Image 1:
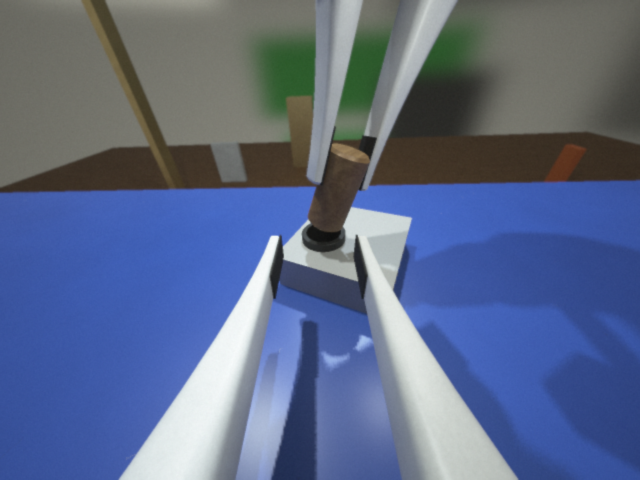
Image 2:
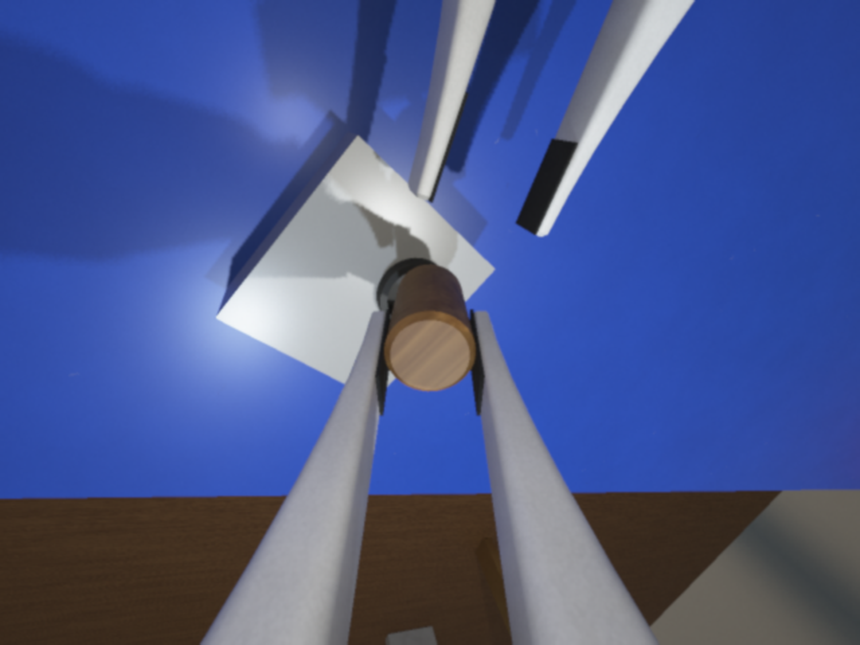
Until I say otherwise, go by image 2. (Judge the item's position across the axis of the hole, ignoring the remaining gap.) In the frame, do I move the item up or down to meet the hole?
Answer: down
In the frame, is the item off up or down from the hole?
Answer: up
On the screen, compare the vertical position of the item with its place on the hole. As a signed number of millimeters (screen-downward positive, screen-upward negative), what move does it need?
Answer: +7.4 mm
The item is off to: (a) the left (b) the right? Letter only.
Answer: b
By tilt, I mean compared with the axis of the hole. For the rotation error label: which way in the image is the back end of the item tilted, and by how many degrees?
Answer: Left, 18°
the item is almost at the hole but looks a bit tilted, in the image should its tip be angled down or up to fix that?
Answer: its tip should be angled up.
